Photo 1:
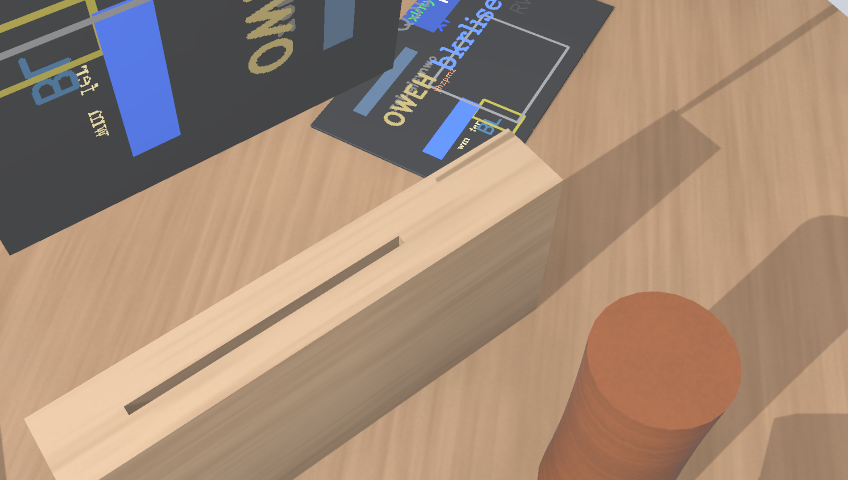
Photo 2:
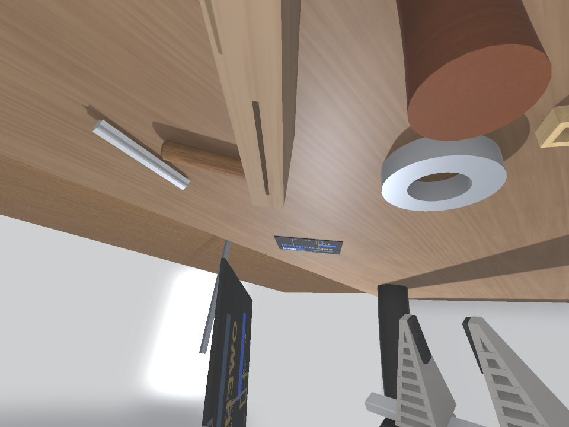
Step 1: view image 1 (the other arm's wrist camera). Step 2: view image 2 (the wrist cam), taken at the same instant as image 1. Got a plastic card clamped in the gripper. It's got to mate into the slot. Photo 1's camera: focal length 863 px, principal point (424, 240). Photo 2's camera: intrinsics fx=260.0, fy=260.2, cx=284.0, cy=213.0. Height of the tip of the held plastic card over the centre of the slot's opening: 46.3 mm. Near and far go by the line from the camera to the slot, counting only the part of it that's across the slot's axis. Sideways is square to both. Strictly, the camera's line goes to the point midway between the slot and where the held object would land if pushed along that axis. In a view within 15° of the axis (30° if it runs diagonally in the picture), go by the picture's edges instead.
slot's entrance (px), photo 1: (272, 319)
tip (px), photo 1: (217, 151)
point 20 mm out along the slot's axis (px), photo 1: (252, 256)
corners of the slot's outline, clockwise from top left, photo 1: (126, 404), (396, 237), (402, 244), (131, 413)
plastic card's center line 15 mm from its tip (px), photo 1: (206, 72)
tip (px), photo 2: (241, 285)
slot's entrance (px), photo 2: (262, 159)
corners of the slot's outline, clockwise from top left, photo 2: (252, 102), (258, 103), (269, 194), (265, 194)
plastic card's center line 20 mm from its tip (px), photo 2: (236, 359)
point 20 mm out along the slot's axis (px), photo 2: (253, 207)
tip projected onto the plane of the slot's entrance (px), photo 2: (265, 161)
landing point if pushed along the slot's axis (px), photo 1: (273, 325)
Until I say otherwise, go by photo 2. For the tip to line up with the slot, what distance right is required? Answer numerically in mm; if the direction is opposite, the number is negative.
-1.1
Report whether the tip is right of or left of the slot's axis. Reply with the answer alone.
right
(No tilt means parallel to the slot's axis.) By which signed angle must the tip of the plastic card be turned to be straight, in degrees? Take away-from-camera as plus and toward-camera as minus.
-5°
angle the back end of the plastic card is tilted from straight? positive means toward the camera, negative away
+5°
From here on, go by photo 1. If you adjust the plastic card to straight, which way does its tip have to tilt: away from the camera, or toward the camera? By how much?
Toward the camera, 6 degrees
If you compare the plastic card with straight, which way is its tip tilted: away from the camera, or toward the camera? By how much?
Away from the camera, 6 degrees
